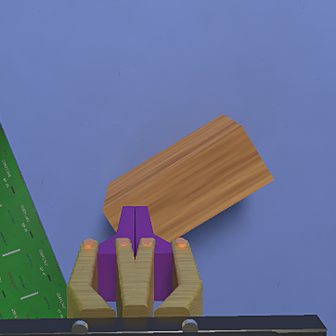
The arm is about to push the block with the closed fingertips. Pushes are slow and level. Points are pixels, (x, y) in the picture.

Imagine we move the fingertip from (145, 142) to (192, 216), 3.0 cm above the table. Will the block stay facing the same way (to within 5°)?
No.
